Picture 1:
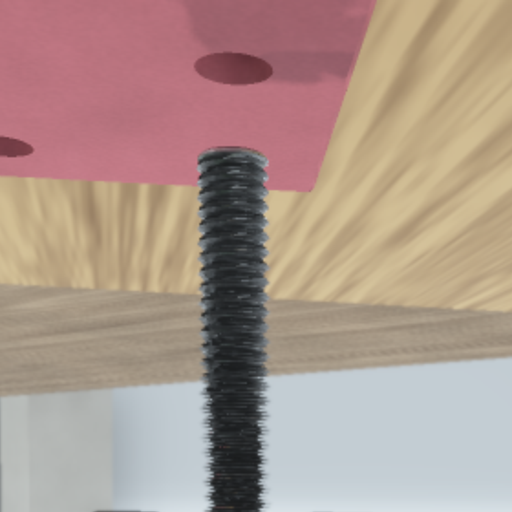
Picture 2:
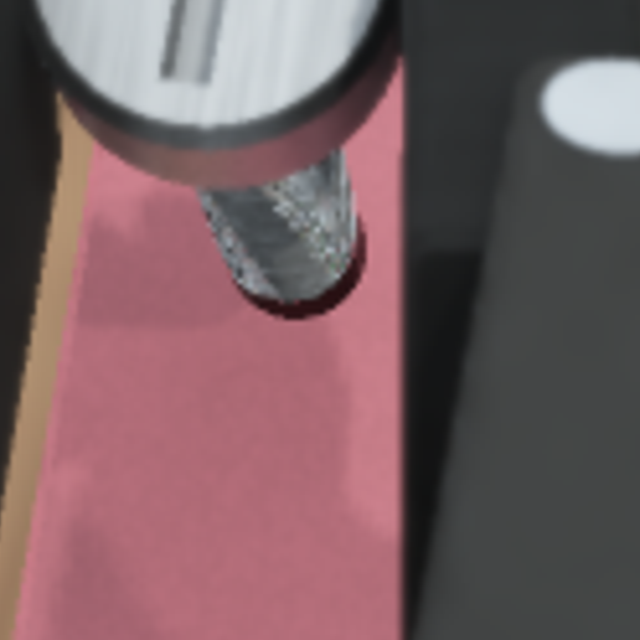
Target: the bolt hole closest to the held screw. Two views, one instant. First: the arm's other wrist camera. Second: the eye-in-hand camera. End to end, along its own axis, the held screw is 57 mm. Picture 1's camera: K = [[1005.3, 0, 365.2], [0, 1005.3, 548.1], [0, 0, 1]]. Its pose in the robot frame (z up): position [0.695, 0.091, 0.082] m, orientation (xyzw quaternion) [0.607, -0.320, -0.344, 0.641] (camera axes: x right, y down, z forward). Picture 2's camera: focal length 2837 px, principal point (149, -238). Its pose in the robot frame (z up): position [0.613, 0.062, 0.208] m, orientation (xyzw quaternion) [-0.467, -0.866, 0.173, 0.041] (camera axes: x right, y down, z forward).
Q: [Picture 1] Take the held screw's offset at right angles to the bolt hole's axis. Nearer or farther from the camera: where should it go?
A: farther
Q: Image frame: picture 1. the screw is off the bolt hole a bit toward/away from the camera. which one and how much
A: toward, 1.0 mm
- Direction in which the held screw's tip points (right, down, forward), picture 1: [0.00, -1.00, -0.07]
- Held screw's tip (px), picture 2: (288, 234)
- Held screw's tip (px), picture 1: (232, 156)
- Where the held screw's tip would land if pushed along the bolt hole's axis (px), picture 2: (295, 264)
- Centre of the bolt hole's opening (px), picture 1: (233, 69)
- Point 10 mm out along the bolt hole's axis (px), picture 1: (233, 161)
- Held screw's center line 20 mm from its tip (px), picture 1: (234, 340)
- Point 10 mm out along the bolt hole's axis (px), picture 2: (288, 216)
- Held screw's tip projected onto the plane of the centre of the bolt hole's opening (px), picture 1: (232, 65)
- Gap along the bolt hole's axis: 9.8 mm
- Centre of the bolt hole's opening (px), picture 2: (295, 247)
